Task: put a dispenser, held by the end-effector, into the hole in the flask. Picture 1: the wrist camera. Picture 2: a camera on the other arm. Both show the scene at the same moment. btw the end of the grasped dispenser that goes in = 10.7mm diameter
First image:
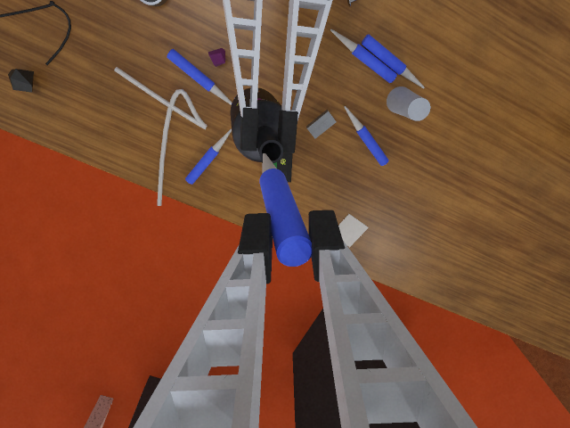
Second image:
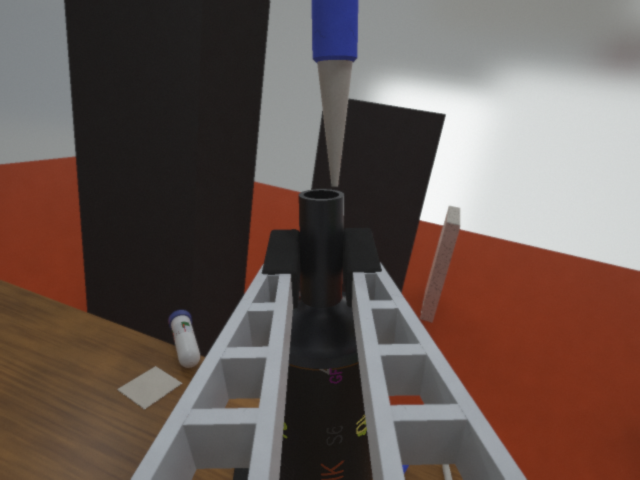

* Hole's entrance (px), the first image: (271, 151)
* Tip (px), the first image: (264, 154)
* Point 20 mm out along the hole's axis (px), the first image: (275, 162)
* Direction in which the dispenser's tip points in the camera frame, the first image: [-0.16, -0.49, 0.86]
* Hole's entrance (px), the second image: (321, 194)
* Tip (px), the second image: (334, 186)
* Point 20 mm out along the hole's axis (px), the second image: (321, 131)
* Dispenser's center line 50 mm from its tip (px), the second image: (334, 14)
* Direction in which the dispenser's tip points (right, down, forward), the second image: [0.01, 0.95, 0.31]
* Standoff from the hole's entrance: 2.5 mm
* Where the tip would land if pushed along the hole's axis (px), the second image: (334, 193)
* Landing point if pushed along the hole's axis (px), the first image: (264, 153)

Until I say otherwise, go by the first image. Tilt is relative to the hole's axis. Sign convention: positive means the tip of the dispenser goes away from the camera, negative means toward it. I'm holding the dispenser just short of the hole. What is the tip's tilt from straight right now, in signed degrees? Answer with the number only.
-3
